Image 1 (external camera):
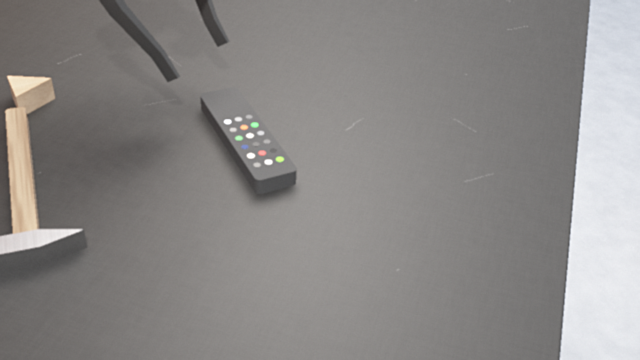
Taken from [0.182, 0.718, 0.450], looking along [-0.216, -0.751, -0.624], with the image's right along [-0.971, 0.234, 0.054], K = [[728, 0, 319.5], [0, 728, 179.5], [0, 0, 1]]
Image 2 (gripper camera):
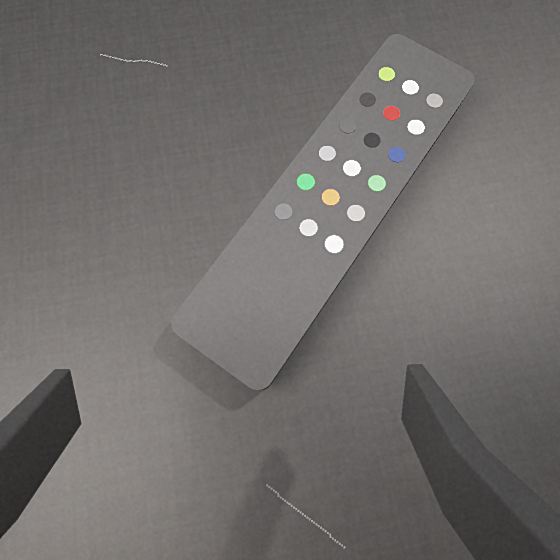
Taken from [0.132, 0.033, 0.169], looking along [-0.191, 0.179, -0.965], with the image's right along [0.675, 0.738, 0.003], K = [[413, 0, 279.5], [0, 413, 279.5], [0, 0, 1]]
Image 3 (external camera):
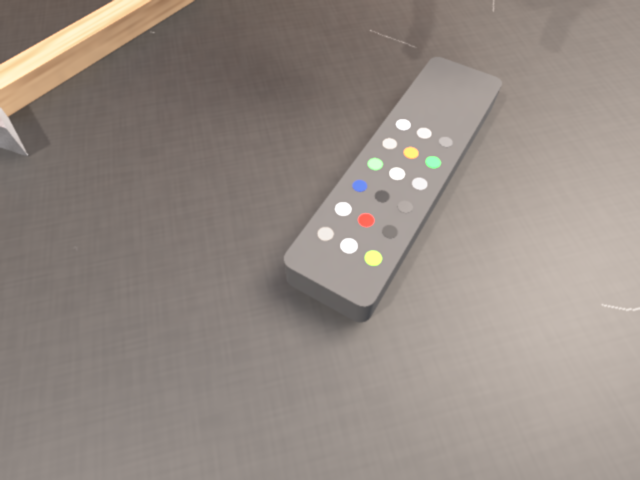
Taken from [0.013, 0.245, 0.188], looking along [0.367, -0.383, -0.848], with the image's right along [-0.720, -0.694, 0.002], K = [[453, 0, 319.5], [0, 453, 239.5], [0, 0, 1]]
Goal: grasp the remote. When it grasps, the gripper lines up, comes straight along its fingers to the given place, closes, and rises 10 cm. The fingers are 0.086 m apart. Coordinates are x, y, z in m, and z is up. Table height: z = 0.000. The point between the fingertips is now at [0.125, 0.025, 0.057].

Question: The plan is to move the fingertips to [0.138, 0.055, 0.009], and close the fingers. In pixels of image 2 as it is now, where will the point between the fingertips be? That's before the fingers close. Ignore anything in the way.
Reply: [332, 363]

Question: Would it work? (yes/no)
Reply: no

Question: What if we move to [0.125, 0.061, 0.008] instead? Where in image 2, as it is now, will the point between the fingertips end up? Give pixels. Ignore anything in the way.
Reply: [320, 329]

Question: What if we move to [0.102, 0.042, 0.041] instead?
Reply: [236, 302]

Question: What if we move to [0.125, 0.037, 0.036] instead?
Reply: [273, 365]

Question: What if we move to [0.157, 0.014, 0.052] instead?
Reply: [289, 520]
